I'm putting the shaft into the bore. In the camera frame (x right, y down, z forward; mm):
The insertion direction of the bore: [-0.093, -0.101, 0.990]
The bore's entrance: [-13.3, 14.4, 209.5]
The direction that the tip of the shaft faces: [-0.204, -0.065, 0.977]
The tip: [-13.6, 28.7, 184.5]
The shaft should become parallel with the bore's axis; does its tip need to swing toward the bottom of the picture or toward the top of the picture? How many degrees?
up, 2.0 degrees

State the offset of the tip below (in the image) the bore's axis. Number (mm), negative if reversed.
+11.7

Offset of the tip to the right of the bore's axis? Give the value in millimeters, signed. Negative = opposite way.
-2.7

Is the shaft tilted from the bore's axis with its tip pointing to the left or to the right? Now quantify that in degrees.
left, 6.4 degrees
